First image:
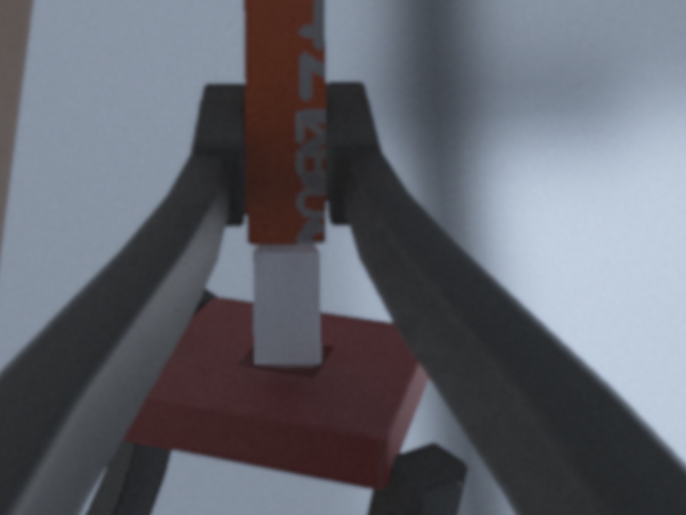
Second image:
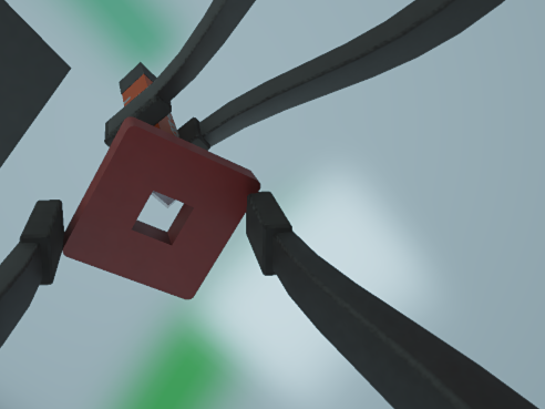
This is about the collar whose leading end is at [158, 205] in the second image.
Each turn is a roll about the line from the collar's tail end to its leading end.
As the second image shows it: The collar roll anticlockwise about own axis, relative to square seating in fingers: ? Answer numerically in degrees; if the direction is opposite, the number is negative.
-30
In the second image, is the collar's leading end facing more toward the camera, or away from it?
away
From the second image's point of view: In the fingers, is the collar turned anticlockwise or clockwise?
clockwise
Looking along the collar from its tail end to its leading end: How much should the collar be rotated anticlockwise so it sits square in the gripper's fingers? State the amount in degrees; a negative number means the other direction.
30
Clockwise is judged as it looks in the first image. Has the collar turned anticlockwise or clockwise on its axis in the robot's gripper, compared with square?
anticlockwise
